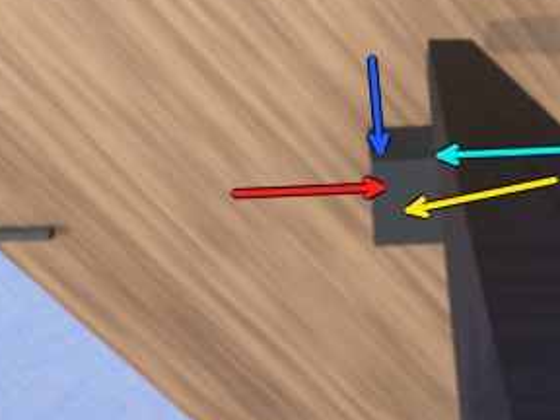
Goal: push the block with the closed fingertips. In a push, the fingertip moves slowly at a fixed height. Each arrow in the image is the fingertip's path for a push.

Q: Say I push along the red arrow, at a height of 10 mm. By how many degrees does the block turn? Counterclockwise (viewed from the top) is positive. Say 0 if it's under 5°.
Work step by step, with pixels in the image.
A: The push goes from [234, 193] to [381, 187].
In the image, it goes mostly right.
The center of mass is at [412, 183].
The push's line passes through the center of mass.
Pushing right, through the center of mass, slides it with almost no turn.
Answer: 0
